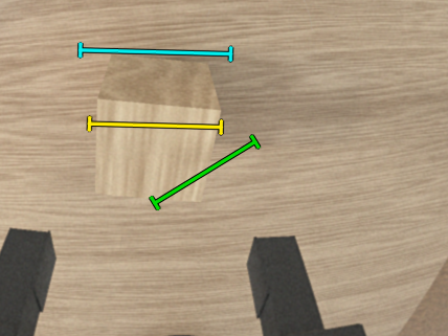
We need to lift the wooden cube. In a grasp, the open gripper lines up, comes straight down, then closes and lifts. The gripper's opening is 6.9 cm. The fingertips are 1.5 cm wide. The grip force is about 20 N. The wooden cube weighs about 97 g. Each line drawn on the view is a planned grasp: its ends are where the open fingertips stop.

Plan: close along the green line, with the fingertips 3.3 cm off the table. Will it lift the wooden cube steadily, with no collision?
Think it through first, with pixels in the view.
Open fingertips: (154, 203) and (255, 141)
Way in: clear.
The fingers overlap it by 2.1 cm from their tips.
They only catch its edge, so the first finger pushes it aside.
Answer: No
